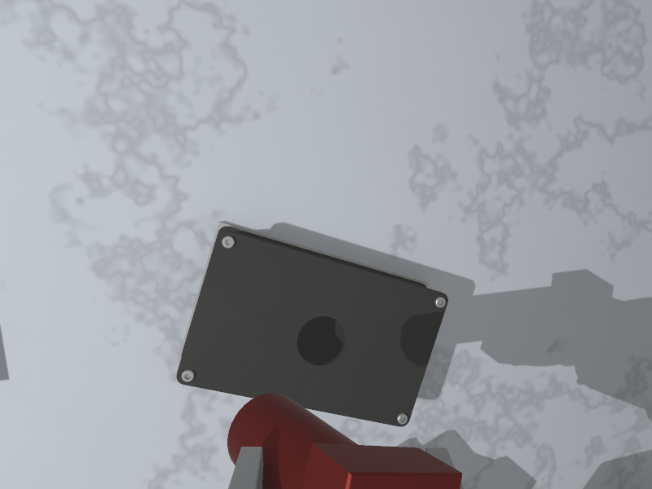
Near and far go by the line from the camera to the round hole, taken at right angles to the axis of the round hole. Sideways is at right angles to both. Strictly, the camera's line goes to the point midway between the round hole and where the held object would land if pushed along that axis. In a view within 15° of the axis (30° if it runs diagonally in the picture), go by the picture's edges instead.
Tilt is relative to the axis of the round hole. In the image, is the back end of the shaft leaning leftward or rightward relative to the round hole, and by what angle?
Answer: Rightward, 19°
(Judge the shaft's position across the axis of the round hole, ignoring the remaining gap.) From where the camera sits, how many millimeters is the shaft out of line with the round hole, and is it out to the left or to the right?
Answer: 36.4 mm, to the left
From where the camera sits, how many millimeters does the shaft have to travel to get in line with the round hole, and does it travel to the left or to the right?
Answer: 36.4 mm, to the right
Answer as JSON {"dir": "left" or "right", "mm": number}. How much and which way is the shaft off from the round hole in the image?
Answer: {"dir": "left", "mm": 36.4}
